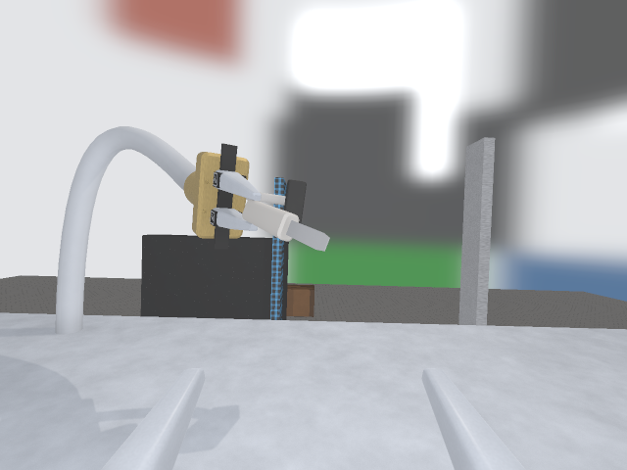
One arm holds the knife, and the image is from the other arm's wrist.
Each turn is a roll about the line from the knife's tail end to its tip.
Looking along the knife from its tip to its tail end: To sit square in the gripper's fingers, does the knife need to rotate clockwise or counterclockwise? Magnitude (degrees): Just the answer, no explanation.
Counterclockwise, 16°
